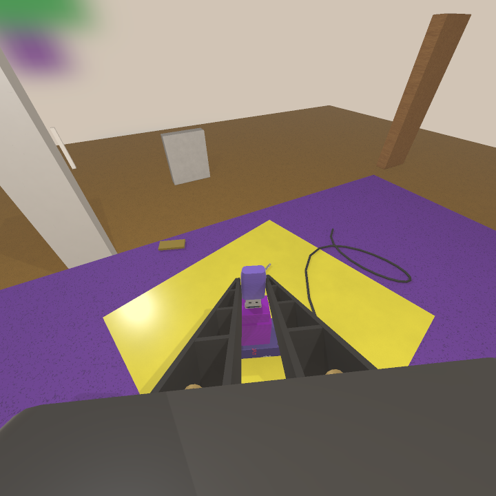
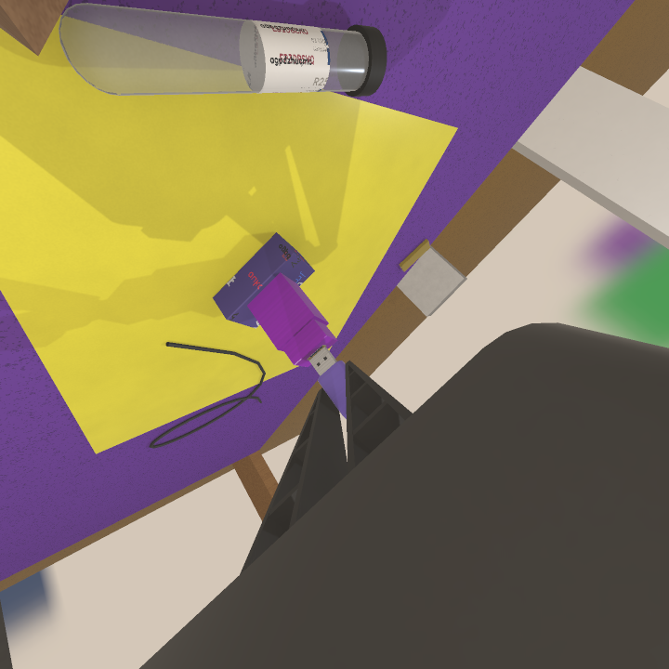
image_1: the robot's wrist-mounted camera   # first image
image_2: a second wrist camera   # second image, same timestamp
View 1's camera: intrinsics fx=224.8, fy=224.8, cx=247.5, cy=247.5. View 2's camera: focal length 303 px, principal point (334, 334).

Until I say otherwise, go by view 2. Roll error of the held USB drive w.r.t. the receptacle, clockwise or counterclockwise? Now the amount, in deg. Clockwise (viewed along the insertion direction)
0°
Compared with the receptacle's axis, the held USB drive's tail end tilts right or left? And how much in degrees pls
0°
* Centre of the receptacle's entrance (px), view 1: (253, 304)
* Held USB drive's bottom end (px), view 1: (253, 304)
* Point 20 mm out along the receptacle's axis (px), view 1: (253, 290)
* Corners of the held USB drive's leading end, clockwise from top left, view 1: (245, 302), (260, 301), (260, 306), (245, 307)
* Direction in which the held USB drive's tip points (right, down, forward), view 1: [0.01, 0.73, 0.68]
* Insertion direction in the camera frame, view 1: [0.01, 0.74, 0.68]
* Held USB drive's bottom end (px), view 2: (317, 354)
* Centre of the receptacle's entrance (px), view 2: (316, 352)
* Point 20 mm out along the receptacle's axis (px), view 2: (337, 379)
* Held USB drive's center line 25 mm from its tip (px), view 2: (343, 388)
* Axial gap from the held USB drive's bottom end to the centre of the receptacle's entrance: 1.1 mm
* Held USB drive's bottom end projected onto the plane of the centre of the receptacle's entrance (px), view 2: (316, 352)
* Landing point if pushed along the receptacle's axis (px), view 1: (253, 304)
